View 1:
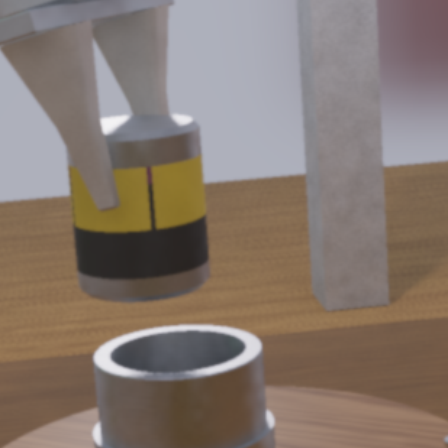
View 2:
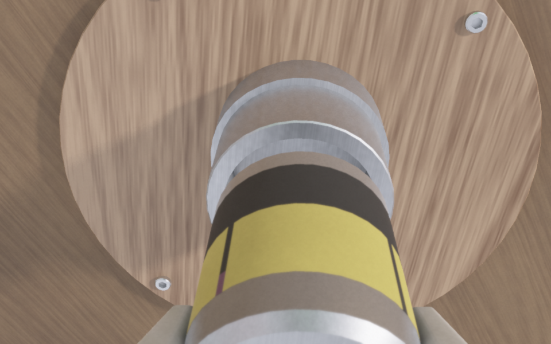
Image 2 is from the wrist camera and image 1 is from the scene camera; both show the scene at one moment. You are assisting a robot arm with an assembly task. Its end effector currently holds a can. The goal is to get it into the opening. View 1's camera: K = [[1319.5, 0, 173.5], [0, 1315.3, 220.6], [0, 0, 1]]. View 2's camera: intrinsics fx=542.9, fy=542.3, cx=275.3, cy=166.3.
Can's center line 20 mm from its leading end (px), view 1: (139, 219)
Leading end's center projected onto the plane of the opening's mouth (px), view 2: (300, 177)
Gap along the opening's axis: 19 mm
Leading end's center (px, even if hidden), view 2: (301, 222)
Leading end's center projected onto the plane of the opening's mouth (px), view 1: (150, 348)
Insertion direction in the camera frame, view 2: [0.04, -0.51, 0.86]
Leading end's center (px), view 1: (145, 285)
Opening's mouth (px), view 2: (299, 206)
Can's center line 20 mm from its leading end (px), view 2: (301, 283)

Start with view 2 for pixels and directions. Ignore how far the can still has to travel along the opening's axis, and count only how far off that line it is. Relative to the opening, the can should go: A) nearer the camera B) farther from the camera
B

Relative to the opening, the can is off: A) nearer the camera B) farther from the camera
A

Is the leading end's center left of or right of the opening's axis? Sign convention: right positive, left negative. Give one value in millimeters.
0

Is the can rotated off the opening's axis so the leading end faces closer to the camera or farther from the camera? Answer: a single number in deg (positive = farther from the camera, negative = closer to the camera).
0

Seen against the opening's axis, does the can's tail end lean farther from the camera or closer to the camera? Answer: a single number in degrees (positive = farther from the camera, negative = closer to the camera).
0
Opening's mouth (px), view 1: (177, 350)
